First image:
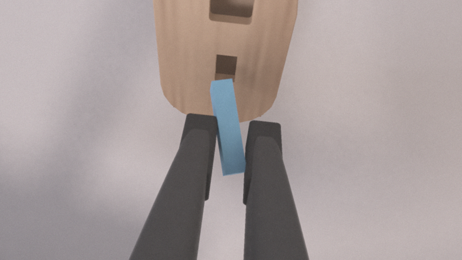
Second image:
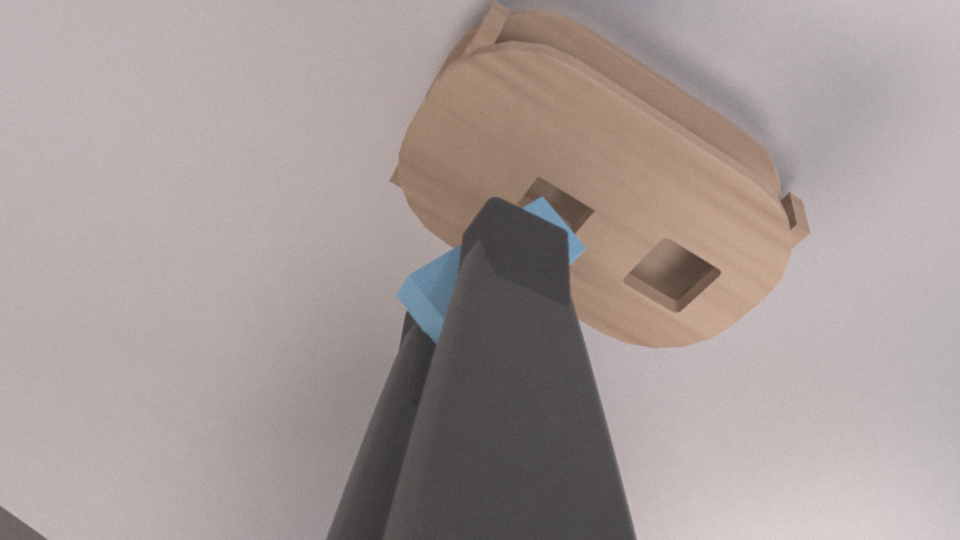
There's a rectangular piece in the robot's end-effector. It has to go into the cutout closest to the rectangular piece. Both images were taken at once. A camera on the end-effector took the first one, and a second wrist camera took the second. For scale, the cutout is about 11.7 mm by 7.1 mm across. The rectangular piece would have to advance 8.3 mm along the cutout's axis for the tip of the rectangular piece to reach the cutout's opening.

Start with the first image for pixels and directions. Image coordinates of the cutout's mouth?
(225, 68)
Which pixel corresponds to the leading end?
(220, 84)
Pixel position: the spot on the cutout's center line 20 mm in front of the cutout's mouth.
(220, 112)
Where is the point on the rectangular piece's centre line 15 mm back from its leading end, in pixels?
(227, 129)
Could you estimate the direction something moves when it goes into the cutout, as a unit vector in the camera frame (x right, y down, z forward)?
[0.07, -0.77, 0.63]
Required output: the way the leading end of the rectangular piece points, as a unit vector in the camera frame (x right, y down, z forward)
[-0.15, -0.98, 0.14]
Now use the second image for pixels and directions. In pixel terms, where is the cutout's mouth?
(555, 207)
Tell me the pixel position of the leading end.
(555, 232)
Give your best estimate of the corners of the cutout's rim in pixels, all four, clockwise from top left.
(538, 176), (595, 210), (572, 237), (516, 204)
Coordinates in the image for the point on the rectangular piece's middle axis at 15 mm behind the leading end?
(493, 271)
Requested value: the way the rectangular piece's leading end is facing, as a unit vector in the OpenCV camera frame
[0.70, -0.44, 0.57]
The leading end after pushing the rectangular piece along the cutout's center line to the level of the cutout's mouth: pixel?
(560, 204)
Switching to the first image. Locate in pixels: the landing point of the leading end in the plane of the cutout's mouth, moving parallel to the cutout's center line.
(222, 67)
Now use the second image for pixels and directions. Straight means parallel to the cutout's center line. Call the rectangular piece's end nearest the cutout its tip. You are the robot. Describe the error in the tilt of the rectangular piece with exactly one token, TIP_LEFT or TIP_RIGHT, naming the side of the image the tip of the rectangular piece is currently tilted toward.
TIP_RIGHT
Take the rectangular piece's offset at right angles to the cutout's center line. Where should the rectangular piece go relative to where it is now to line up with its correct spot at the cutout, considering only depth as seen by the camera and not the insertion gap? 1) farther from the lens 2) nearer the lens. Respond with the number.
1
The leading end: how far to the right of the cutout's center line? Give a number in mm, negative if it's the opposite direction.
0.8
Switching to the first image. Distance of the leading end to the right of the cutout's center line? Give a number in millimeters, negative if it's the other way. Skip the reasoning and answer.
-1.0
